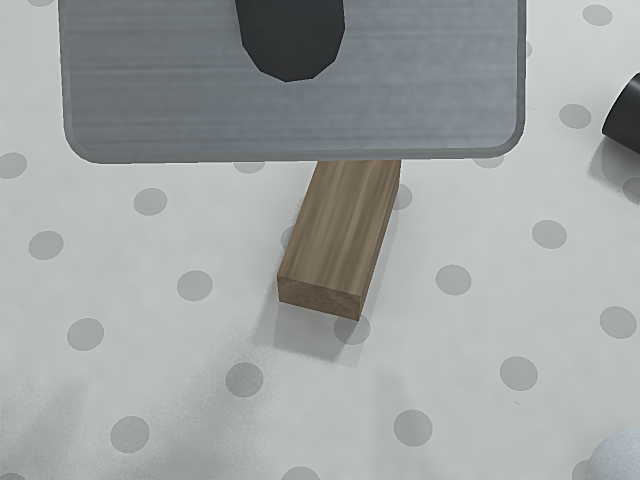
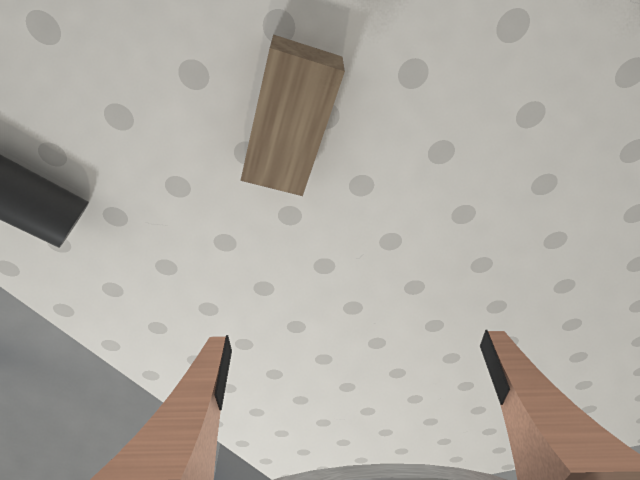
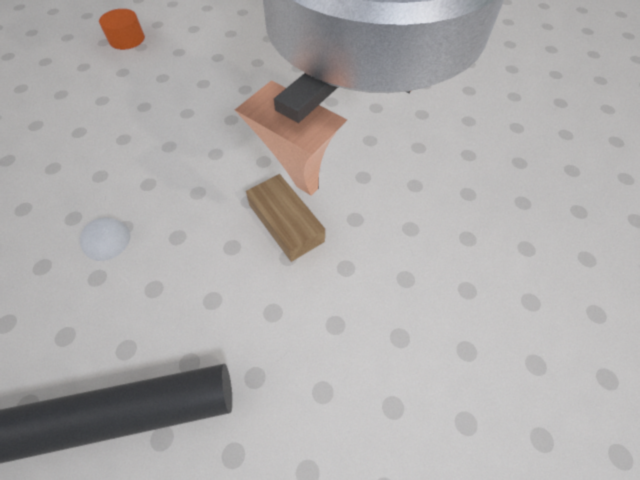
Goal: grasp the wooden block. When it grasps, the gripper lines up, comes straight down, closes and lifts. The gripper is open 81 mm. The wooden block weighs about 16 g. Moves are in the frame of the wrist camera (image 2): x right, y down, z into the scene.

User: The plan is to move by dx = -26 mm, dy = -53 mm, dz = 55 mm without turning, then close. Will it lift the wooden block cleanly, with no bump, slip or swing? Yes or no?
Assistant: No

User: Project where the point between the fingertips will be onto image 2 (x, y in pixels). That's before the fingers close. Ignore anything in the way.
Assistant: [286, 194]

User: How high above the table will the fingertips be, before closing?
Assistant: 14 mm

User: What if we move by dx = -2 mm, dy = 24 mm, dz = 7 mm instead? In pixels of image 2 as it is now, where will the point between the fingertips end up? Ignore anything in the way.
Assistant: [347, 405]

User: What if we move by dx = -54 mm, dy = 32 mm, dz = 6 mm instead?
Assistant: [193, 433]

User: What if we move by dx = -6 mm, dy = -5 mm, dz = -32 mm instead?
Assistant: [341, 351]

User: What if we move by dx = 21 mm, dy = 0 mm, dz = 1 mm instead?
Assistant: [419, 339]
